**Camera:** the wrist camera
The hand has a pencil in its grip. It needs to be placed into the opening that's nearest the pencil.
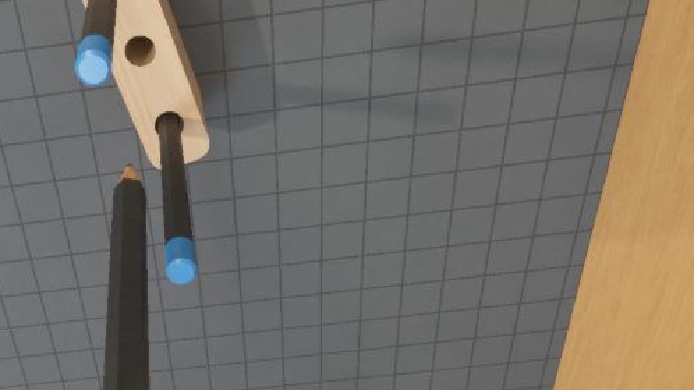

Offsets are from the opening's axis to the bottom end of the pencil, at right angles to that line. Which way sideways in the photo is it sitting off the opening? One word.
left
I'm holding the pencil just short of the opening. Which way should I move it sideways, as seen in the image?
Right.
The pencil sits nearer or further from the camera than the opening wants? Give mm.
Further, 5 mm.
